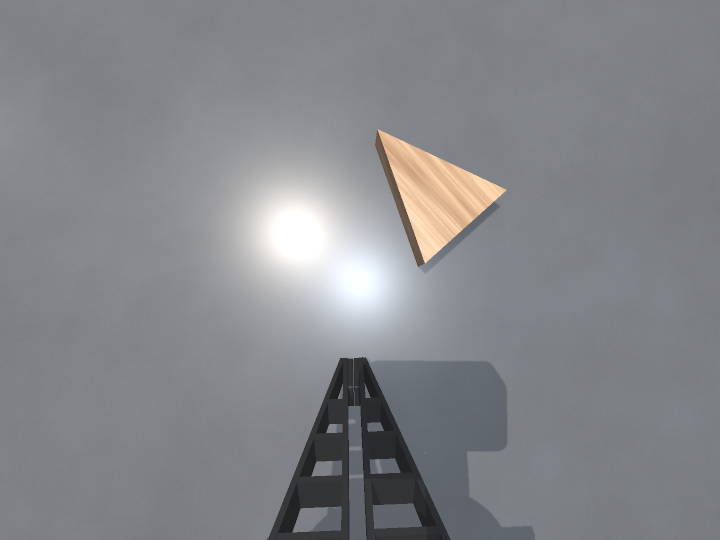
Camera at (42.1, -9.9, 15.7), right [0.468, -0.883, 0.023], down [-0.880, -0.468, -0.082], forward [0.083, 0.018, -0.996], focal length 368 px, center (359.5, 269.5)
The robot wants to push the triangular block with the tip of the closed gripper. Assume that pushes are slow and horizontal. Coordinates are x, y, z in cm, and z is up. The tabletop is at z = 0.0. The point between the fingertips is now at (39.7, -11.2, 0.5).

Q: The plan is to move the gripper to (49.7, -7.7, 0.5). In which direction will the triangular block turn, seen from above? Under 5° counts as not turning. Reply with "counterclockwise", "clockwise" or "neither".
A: clockwise
